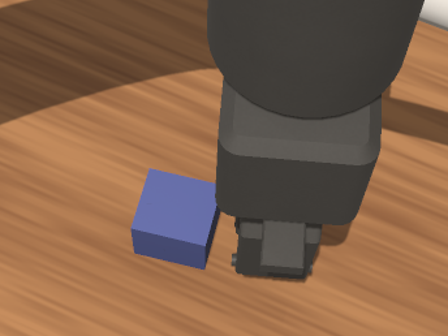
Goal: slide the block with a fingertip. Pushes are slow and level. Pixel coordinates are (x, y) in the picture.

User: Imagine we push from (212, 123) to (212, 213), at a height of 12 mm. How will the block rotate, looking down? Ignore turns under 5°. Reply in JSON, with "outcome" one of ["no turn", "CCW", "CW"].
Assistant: {"outcome": "CW"}

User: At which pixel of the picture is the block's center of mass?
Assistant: (177, 219)

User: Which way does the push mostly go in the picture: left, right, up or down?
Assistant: down
